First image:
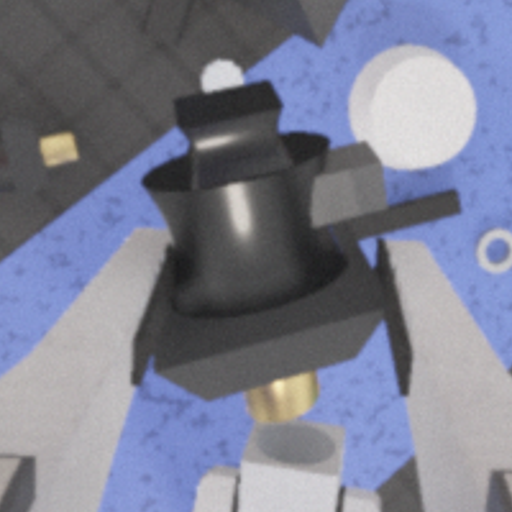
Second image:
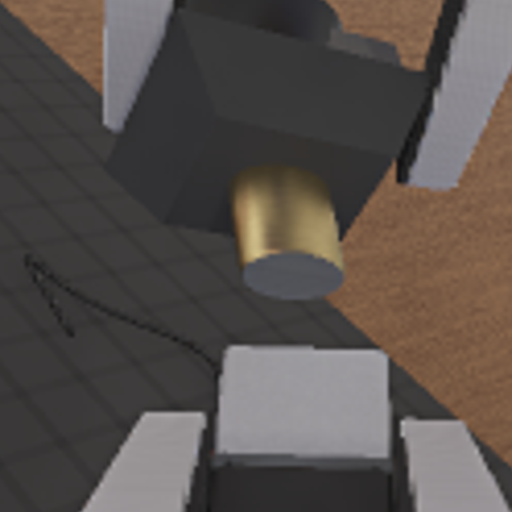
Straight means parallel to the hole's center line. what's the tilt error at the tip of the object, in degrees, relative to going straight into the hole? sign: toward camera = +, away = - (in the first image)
-9°

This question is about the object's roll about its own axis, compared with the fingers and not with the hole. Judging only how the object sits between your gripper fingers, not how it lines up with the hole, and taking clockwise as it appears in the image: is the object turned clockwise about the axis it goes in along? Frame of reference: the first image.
No

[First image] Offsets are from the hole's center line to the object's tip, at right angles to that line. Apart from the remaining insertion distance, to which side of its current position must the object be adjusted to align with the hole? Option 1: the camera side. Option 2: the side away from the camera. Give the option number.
2

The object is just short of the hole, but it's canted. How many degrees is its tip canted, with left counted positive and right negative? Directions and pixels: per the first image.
-11°

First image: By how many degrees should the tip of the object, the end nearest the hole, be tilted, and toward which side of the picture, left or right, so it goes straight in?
11° to the left

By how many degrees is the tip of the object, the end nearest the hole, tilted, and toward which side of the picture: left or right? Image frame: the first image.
11° to the right

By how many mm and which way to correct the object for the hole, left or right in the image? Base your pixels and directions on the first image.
2.7 mm right

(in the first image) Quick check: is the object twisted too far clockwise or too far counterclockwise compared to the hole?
counterclockwise
